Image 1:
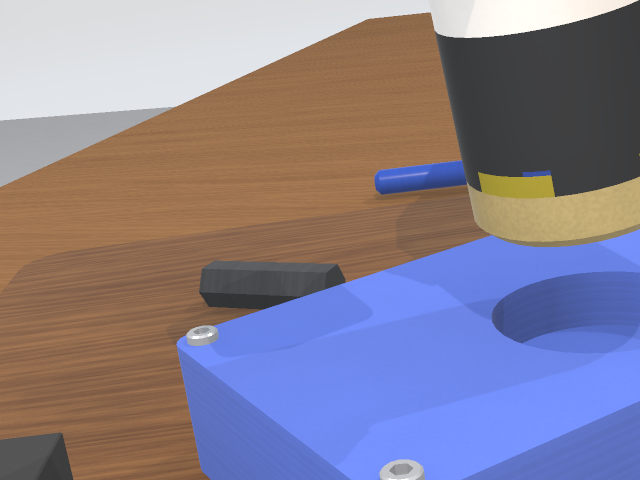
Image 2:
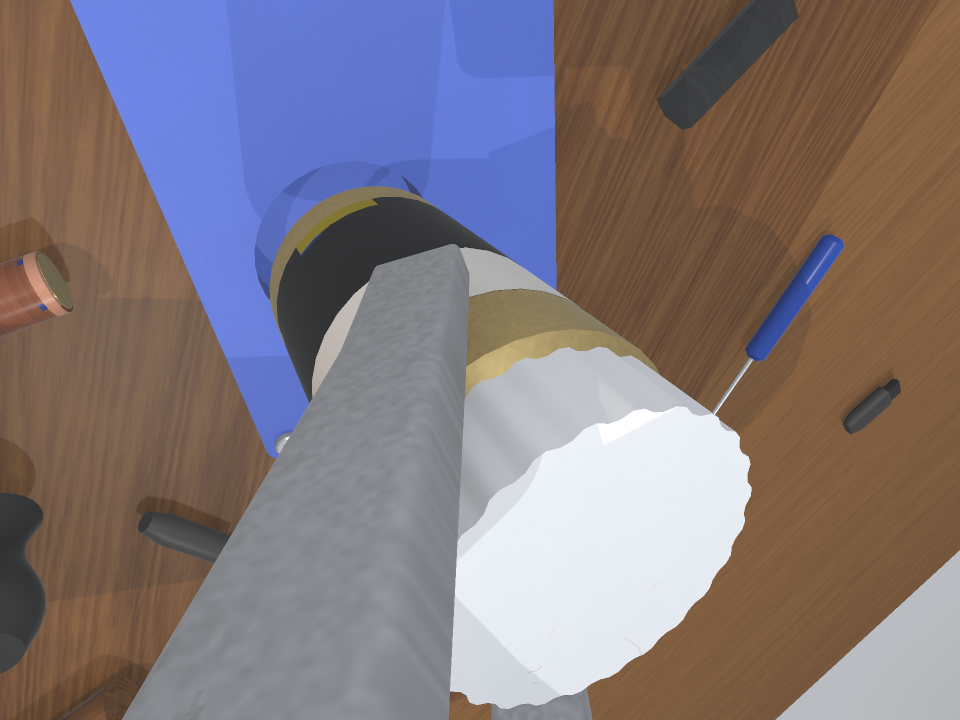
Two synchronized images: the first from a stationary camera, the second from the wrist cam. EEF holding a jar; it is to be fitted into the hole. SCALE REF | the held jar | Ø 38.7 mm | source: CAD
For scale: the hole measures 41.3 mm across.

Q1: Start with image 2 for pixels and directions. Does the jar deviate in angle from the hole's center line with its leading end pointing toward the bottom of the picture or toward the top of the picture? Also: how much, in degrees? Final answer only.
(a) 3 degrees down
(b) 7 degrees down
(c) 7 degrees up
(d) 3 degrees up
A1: b
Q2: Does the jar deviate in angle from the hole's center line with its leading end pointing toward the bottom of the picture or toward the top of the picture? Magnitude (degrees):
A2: Down, 7 degrees
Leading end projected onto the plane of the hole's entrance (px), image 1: (587, 317)
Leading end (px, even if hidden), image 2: (370, 283)
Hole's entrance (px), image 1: (598, 308)
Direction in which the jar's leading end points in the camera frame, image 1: [0.24, 0.90, 0.35]
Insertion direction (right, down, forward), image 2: [-0.44, -0.54, 0.72]
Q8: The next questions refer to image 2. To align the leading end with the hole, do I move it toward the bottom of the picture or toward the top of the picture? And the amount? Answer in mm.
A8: Down, 4.1 mm
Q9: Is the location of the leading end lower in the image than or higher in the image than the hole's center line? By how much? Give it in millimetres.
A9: Higher, 4.1 mm
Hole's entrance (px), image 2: (350, 252)
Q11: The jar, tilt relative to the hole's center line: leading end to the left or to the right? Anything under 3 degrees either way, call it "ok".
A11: ok
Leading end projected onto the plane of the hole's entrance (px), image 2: (338, 238)
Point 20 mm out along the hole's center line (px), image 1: (591, 210)
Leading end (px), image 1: (579, 206)
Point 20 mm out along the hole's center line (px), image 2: (379, 294)
